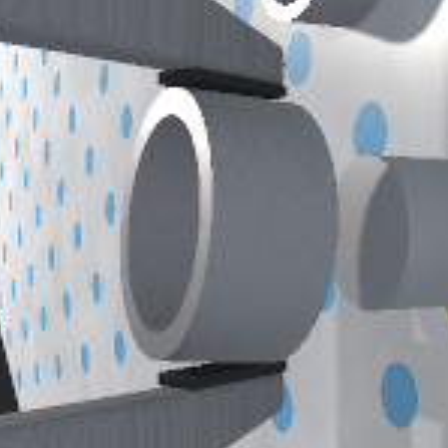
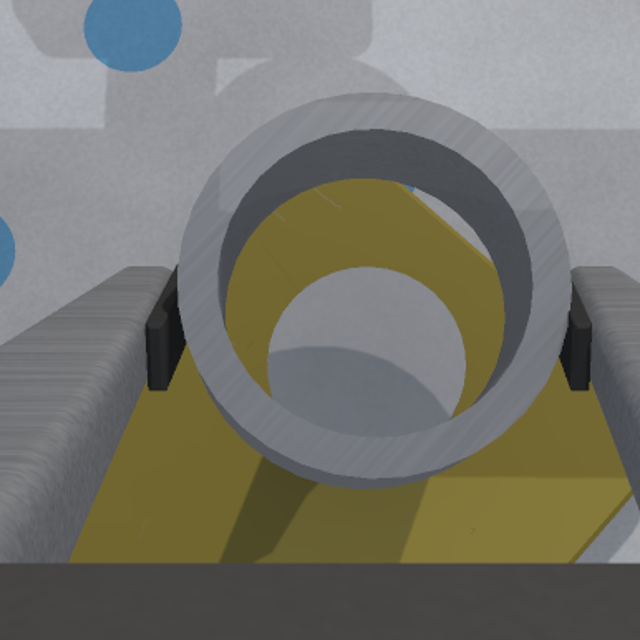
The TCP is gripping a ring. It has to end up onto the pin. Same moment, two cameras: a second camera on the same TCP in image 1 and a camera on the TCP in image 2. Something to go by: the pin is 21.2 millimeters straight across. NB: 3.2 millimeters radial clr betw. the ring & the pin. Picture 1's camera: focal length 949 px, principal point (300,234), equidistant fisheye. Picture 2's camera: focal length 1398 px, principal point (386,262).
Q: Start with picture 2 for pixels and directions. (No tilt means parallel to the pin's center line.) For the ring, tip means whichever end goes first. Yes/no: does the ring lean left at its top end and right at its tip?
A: no

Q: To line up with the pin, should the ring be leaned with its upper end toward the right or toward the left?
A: Its upper end should be leaned toward the left.

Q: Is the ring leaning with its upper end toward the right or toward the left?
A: Its upper end is leaning toward the right.

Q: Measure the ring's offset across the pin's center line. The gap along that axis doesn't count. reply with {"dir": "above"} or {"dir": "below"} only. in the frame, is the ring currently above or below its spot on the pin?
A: {"dir": "above"}

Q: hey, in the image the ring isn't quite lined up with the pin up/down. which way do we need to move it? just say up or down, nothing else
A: down
